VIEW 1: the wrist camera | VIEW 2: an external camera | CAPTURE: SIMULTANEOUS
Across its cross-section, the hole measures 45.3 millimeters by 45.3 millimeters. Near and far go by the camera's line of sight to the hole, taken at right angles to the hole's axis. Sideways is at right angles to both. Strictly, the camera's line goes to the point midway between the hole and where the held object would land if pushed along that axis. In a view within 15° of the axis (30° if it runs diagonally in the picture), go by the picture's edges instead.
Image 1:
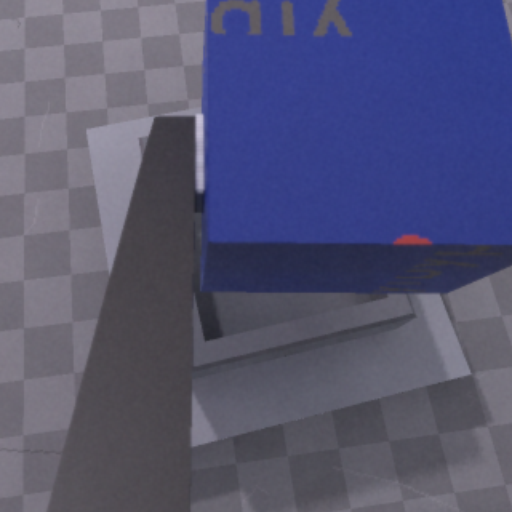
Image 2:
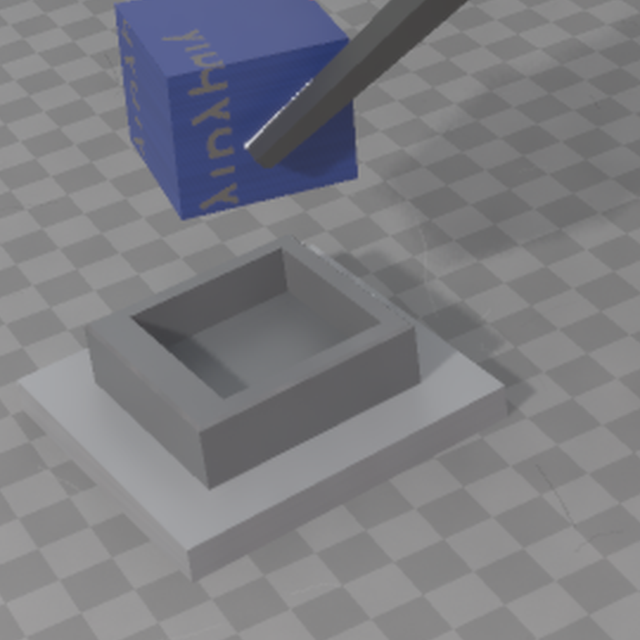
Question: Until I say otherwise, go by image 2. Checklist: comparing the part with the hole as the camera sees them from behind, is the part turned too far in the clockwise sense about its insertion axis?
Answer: Yes
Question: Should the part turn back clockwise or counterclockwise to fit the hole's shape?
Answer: counterclockwise
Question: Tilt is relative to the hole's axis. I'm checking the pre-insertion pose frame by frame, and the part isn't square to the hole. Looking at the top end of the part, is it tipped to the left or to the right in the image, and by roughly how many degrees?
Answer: To the right, about 3°
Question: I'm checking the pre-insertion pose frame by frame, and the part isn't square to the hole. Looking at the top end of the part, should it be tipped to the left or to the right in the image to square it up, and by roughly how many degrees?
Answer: To the left, about 3°
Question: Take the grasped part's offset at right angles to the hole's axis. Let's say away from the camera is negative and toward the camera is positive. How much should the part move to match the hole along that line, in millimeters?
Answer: +3.9 mm
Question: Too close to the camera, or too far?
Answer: Too far.
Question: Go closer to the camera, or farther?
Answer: Closer.
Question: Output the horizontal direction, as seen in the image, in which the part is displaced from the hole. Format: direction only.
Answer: right
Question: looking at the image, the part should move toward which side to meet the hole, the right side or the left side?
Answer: the left side
